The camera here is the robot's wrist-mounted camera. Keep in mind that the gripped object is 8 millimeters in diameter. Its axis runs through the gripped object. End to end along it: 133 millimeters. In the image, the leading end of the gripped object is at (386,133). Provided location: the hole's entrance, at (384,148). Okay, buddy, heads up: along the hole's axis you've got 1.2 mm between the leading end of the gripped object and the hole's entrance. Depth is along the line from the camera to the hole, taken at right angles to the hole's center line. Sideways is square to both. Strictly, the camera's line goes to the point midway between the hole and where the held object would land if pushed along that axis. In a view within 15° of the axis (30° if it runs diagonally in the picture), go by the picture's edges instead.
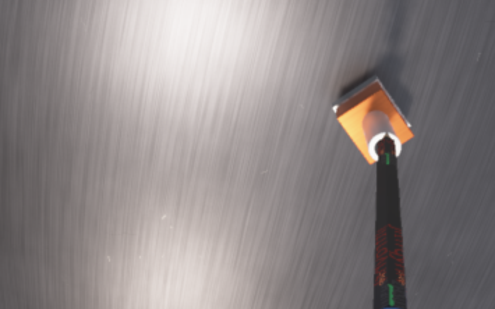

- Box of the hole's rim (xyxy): [374, 138, 395, 157]
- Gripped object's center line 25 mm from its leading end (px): (387,155)
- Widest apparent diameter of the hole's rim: 21 px
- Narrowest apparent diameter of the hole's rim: 20 px
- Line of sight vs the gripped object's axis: 20°
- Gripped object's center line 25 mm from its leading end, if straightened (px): (394,152)
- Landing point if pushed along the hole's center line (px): (386,132)
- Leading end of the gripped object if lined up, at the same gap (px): (385,148)
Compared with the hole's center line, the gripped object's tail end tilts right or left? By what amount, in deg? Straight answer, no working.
7° left
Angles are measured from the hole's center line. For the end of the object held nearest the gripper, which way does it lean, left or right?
left
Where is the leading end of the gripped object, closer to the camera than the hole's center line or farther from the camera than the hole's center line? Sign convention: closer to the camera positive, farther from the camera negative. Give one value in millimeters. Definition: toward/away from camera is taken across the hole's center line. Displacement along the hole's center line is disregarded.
6.4
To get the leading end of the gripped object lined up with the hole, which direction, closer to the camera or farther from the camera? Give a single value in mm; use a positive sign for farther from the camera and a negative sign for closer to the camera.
6.4
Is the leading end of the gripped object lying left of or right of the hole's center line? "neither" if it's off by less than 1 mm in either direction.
Right
